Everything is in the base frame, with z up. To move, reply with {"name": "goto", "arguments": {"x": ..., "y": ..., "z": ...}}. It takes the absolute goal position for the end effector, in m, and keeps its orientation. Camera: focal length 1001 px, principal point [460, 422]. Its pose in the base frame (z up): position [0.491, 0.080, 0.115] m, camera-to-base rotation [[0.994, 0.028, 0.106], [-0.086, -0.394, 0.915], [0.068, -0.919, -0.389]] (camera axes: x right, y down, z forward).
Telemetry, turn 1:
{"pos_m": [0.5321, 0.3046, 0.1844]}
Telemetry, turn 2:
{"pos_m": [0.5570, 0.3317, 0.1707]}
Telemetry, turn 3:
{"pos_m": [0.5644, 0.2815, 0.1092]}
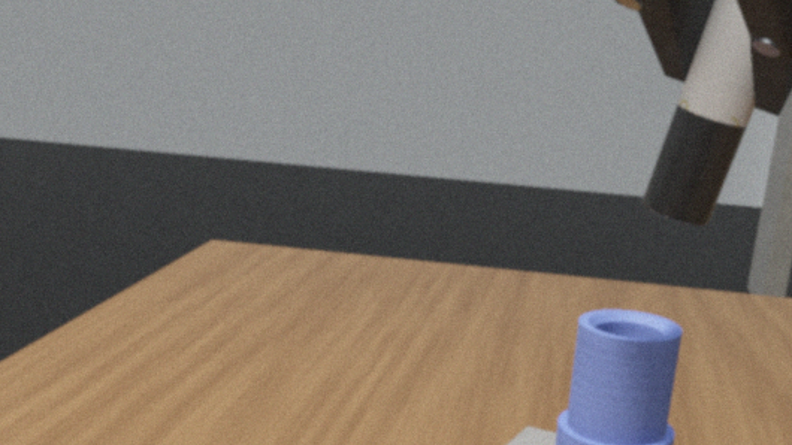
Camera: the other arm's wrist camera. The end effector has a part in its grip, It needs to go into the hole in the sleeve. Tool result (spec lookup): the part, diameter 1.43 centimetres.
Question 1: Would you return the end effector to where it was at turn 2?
{"name": "goto", "arguments": {"x": 0.5570, "y": 0.3317, "z": 0.1707}}

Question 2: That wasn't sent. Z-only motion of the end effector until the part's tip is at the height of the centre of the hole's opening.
{"name": "goto", "arguments": {"x": 0.5644, "y": 0.2815, "z": 0.0840}}
